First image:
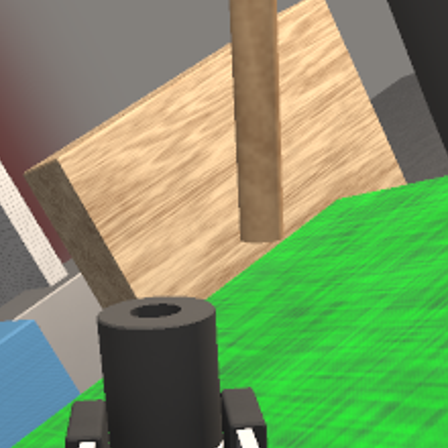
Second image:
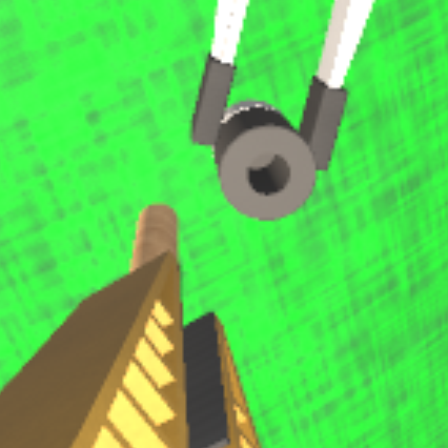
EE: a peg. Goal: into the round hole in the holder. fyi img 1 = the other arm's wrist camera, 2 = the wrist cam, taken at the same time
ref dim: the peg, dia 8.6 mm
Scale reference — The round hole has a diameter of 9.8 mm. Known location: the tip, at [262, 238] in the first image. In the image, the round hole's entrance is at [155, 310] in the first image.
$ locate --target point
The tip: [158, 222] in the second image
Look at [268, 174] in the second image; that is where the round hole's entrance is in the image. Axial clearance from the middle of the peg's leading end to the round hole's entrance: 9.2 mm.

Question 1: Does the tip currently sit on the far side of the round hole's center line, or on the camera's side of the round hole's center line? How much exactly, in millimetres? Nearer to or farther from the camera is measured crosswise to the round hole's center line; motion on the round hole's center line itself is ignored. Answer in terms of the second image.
Far side, 3.4 mm
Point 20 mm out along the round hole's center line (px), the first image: [146, 202]
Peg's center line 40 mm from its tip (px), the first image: [253, 18]
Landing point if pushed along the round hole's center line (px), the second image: [159, 209]
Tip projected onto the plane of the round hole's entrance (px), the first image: [263, 284]
